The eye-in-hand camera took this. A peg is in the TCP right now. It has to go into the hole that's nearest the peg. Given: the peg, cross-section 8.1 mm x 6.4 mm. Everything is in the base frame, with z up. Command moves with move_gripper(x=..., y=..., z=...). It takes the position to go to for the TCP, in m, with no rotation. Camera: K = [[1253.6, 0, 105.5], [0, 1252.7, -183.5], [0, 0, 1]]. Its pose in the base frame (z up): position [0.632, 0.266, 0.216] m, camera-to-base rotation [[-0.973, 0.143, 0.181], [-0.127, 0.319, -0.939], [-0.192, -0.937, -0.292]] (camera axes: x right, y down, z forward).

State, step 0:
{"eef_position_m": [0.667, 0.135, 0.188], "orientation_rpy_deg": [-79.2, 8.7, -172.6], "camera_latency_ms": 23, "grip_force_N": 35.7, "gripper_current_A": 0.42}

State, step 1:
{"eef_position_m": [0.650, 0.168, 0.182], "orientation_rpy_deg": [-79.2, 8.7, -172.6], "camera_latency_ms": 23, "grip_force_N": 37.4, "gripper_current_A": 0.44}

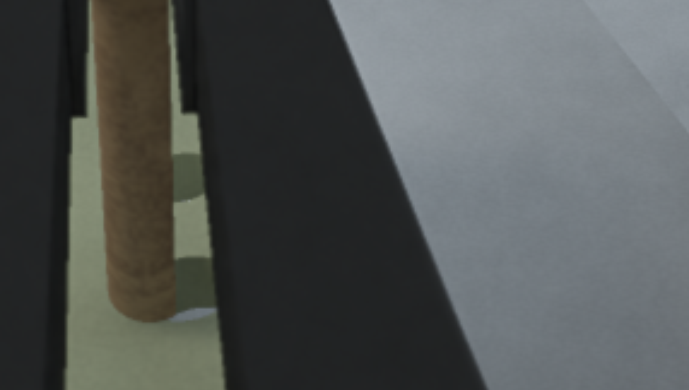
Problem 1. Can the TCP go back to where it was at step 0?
move_gripper(x=0.667, y=0.135, z=0.188)

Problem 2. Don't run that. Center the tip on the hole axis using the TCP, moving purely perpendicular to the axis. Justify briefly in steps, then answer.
Now at [0.650, 0.168, 0.182]
Move by [-0.003, -0.001, 0.000]
x: 0.650 - 0.003 = 0.647
y: 0.168 - 0.001 = 0.167
z: 0.182 + 0.000 = 0.182
Answer: move_gripper(x=0.647, y=0.167, z=0.182)
